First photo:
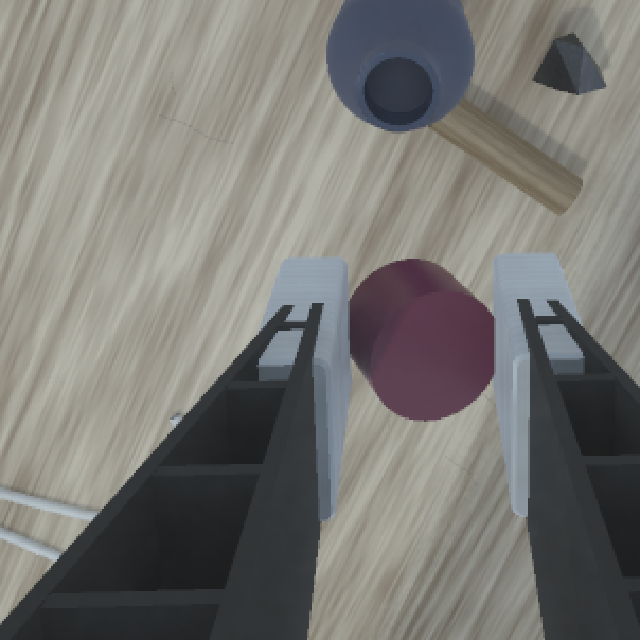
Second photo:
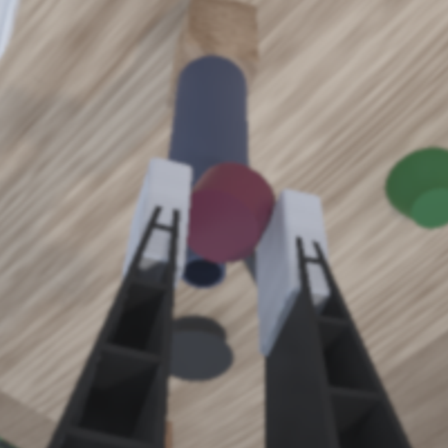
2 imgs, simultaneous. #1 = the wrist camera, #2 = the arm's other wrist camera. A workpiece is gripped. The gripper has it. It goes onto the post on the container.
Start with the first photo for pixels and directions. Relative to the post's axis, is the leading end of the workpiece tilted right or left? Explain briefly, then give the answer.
Leading end at [404, 319]
10 mm back along its center line: [428, 346]
If it were straight, that would be at [403, 348]
The difference has a component of 24.2 px right
At about 7.15 px/mm, that's 24.2 / 7.15 = 3.4 mm
Its rear end leans asin(3.4 / 10) = 20° that way, so its leading end points left
=> Left
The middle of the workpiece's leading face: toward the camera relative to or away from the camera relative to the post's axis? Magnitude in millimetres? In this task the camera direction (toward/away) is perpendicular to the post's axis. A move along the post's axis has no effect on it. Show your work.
The first photo: leading end at [404, 319], post at [398, 91]
The second photo: leading end at [236, 198], post at [202, 272]
Let g be the gap along the axis, d the offset away from the first photo's camera, and s the offset to the right in the first photo
s ≈ 2.1 mm
In the first photo it looks 33.6 mm out along the axis: 0.2 g + 0.98 d - 0.03 s = 33.6
In the second photo it looks -18.0 mm out along the axis: 0.67 g - 0.71 d - 0.21 s = -18.0
Solving: g = 8.4 mm, d = 32.6 mm
=> Away, 32.6 mm
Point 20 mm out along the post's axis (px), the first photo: [396, 123]
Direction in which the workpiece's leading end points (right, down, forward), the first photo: [-0.37, -0.25, 0.89]
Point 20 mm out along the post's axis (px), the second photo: [199, 325]
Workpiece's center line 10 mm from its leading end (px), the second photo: [222, 219]
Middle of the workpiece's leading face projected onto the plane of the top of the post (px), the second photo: [236, 177]
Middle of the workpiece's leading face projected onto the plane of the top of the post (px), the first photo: [405, 296]
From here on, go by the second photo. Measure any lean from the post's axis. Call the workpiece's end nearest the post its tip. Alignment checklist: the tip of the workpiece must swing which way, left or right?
left
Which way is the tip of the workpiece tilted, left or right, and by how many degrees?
Right, 19 degrees
